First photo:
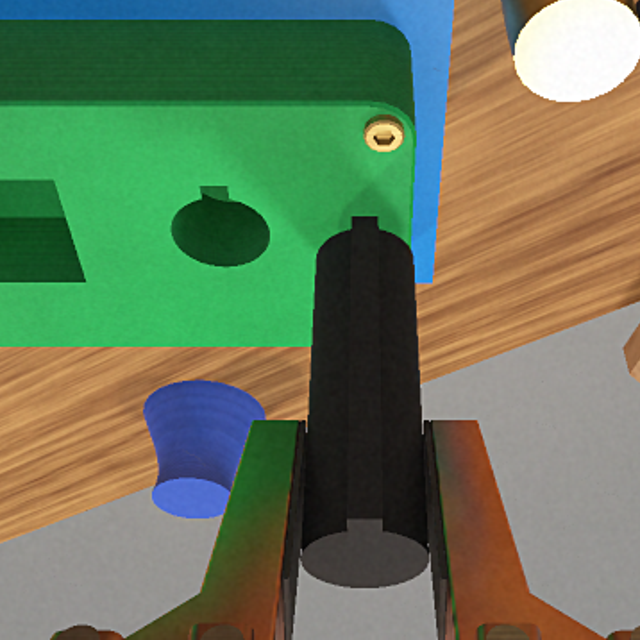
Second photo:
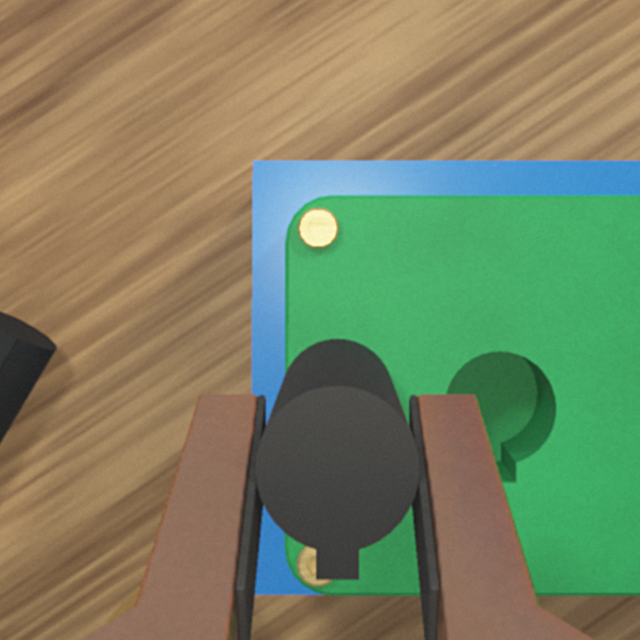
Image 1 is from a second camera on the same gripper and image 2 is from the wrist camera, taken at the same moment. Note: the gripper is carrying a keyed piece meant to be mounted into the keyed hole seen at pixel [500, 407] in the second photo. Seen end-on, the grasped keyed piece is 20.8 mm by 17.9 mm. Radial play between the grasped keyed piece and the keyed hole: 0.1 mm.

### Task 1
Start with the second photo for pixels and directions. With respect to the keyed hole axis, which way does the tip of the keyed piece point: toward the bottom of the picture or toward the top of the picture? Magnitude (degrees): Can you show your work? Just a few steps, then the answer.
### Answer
Tip at (337, 395)
50 mm back along its center line: (337, 457)
If it were straight, that would be at (337, 457)
The difference has a component of 0.0 px toward the bottom of the picture
At about 8.85 px/mm, that's 0.0 / 8.85 = 0.0 mm
Its tail end leans asin(0.0 / 50) = 0° that way
Final answer: 0°

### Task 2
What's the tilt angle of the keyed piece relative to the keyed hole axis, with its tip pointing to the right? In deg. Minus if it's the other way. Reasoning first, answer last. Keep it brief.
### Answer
Tip at (337, 395)
50 mm back along its center line: (337, 457)
If it were straight, that would be at (337, 457)
The difference has a component of 0.0 px to the right
At about 8.7 px/mm, that's 0.0 / 8.7 = 0.0 mm
Its tail end leans asin(0.0 / 50) = 0° that way
Final answer: 0

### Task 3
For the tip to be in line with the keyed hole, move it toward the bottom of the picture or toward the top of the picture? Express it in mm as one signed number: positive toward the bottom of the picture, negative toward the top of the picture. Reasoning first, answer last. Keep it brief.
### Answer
Tip at (337, 395), keyed hole at (500, 407)
Gap along the axis ≈ 4.7 mm
Pushed straight in, it lands at (337, 391)
Its miss has a component of 16.4 px toward the top of the picture
Scale that way ≈ 6.23 px/mm
Offset = 16.4 / 6.23 = 2.6 mm
Final answer: 2.6
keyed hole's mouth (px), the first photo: (220, 233)
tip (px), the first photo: (364, 262)
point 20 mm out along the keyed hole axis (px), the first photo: (207, 318)
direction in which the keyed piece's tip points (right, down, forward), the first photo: [0.00, -0.70, 0.71]
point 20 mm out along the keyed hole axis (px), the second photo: (520, 428)
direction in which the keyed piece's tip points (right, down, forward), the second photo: [0.00, 0.07, 1.00]
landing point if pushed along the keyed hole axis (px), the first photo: (364, 243)

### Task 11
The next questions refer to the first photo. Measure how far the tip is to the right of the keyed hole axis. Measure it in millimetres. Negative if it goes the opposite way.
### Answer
26.6
